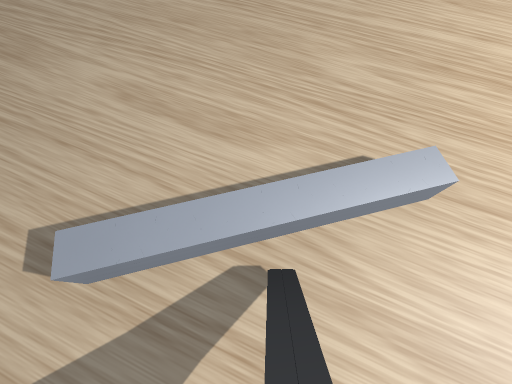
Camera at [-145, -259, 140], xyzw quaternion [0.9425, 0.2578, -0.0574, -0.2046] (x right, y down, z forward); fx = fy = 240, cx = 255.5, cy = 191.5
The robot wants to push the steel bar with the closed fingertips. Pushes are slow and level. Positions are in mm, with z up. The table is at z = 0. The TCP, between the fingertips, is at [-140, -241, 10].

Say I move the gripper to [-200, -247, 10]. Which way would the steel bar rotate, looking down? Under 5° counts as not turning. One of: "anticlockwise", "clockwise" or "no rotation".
clockwise
